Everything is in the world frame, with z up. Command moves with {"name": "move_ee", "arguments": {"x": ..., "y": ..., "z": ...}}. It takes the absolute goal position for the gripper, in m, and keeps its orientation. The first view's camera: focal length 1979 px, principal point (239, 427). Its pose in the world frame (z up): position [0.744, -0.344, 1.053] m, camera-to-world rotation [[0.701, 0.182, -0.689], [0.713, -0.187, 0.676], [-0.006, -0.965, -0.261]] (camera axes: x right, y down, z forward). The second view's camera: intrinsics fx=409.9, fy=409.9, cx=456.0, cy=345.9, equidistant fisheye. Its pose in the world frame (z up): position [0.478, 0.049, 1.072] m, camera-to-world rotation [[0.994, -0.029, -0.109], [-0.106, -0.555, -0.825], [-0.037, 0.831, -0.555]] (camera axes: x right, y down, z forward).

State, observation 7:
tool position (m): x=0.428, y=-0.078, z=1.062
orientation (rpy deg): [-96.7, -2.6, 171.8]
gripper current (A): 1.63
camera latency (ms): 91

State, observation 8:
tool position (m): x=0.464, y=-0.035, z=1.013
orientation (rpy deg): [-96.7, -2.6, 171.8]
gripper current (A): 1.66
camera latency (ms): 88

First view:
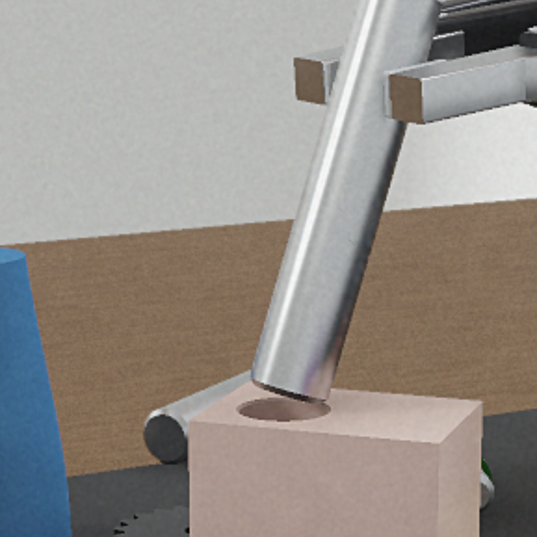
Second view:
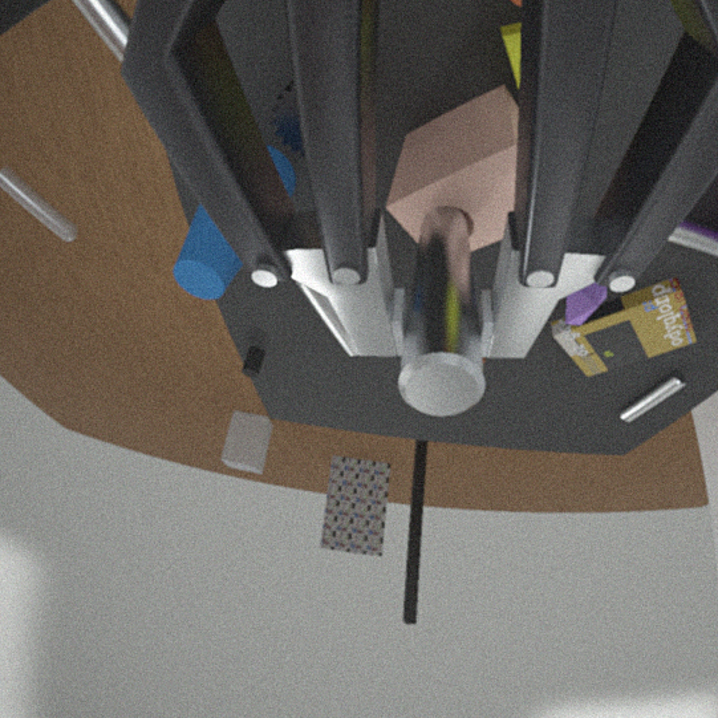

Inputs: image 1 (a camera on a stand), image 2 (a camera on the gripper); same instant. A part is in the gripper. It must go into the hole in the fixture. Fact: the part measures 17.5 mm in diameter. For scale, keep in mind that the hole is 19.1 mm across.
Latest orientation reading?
[-96.7, -2.6, 171.8]
